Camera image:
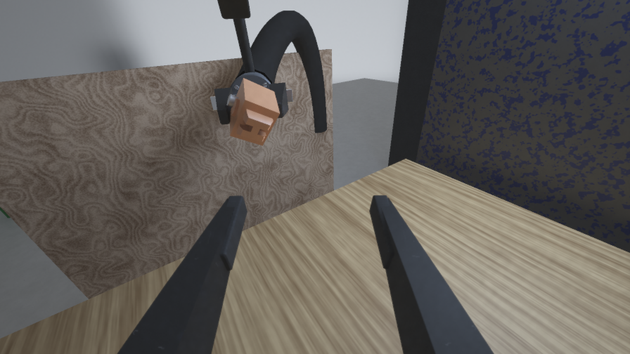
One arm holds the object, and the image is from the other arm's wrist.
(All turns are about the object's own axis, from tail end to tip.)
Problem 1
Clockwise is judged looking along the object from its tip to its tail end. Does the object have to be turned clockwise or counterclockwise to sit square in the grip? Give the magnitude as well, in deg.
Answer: Counterclockwise, 31 deg
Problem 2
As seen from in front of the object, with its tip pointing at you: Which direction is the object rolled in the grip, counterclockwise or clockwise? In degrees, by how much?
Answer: Clockwise, 31 deg
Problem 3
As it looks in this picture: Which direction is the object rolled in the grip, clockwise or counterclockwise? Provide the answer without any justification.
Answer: Clockwise
